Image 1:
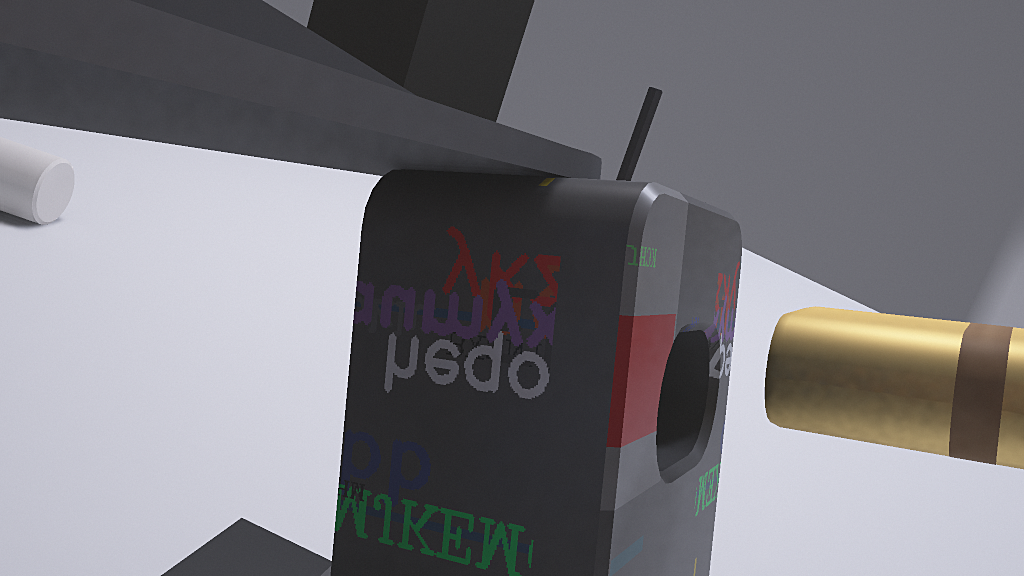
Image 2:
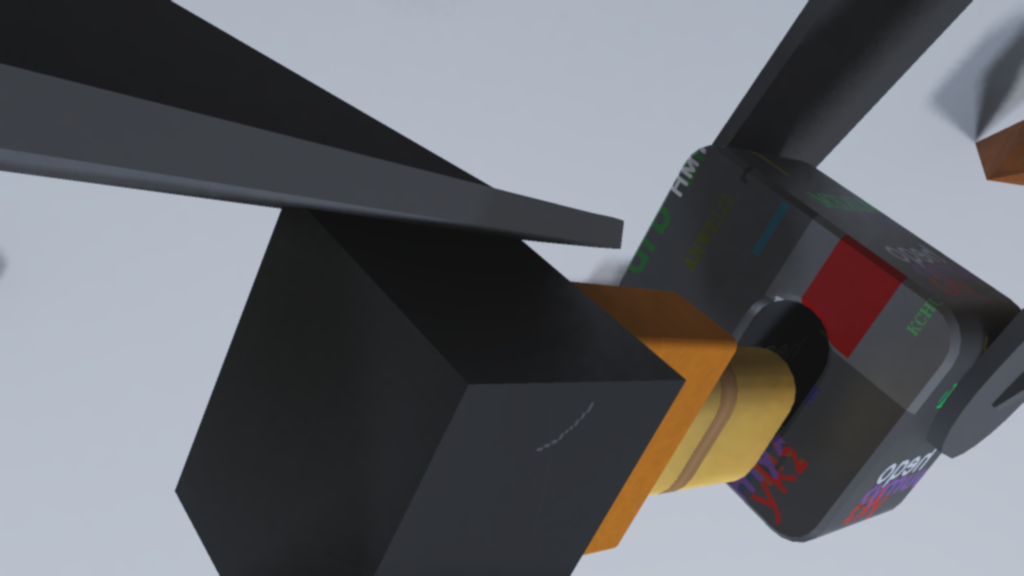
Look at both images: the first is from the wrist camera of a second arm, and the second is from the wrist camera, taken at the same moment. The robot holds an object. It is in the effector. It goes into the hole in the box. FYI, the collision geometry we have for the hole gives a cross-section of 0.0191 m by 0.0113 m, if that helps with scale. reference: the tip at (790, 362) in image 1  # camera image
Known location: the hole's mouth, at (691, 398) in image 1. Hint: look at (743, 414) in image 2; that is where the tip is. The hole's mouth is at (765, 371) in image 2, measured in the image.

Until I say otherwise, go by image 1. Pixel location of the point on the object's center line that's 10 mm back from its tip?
(919, 380)

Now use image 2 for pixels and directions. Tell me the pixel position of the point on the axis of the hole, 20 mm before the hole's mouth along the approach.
(665, 383)

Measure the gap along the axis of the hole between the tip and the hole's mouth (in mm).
7.3 mm

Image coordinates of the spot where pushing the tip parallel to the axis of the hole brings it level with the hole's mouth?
(777, 409)

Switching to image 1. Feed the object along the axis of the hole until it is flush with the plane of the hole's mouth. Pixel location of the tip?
(704, 351)

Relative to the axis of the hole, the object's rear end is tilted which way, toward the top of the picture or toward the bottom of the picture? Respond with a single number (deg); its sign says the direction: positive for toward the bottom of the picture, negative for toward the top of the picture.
+1

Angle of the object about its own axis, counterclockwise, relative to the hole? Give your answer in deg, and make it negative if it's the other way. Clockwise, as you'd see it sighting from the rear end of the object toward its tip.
+4

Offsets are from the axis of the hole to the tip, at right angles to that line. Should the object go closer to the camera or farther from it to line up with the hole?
Closer

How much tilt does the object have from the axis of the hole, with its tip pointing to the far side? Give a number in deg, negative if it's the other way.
+4

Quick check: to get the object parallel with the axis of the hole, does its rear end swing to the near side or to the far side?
far side

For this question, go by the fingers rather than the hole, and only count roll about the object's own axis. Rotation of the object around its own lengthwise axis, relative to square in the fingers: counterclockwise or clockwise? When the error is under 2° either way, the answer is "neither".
clockwise
